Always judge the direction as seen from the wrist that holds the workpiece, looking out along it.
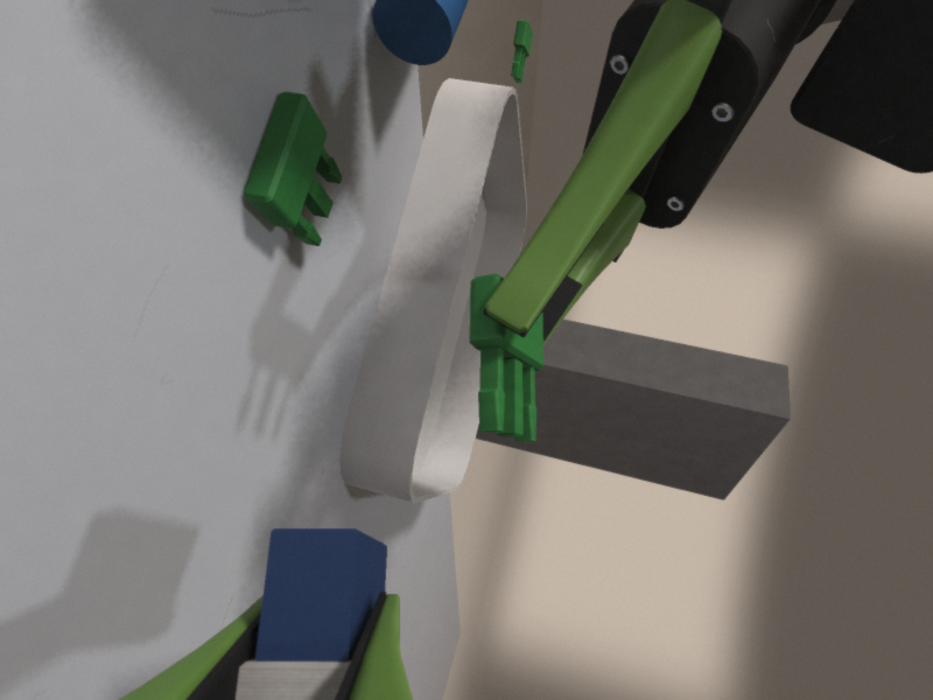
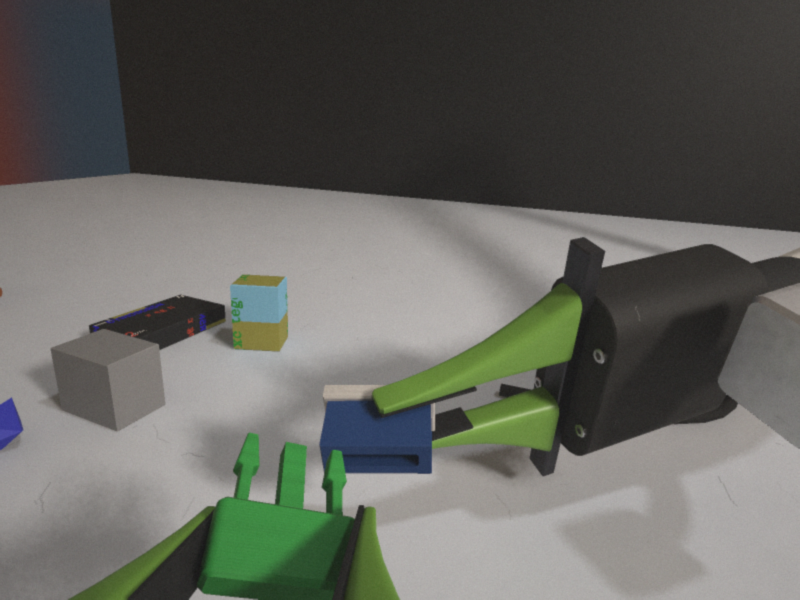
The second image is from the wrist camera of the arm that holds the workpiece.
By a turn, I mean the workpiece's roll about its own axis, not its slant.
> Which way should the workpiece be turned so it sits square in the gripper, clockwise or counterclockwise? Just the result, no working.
Counterclockwise

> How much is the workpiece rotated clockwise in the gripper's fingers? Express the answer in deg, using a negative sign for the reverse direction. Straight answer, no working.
+25
